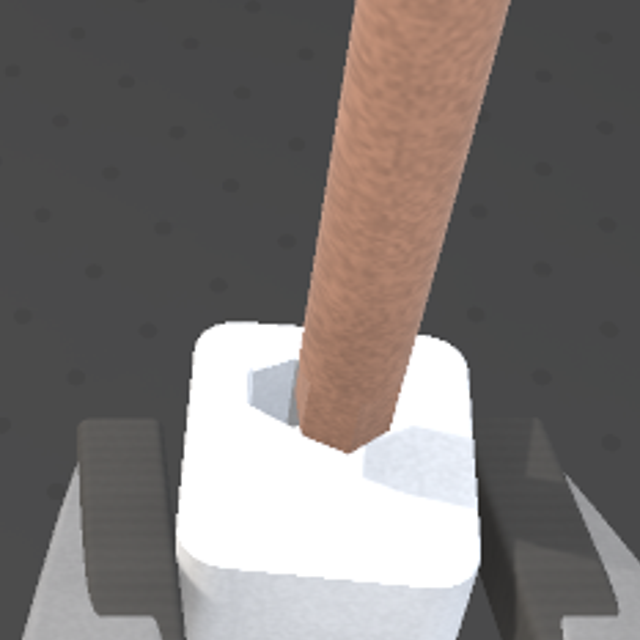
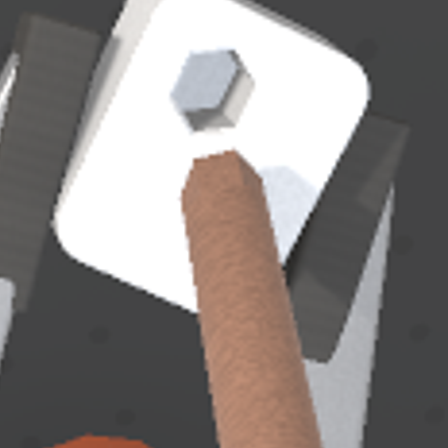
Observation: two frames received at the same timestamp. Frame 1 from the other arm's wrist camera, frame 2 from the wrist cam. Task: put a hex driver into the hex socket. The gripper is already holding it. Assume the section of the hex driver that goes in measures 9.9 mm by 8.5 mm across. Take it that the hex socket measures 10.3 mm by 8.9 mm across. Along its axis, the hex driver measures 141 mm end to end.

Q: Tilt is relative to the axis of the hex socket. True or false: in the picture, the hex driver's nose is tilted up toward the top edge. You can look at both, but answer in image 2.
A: True

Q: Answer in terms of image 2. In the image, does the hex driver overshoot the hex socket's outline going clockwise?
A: No.

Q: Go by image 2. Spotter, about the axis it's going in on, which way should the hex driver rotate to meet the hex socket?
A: Clockwise

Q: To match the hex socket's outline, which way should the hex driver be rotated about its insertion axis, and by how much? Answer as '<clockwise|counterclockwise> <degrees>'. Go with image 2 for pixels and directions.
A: clockwise 9.2

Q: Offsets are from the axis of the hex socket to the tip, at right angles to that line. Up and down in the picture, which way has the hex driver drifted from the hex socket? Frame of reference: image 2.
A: Down

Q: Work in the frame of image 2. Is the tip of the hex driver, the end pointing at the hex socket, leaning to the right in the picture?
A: Yes

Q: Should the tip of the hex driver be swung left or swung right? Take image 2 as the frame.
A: It should be swung left.

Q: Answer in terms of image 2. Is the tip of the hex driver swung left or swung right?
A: It's swung right.
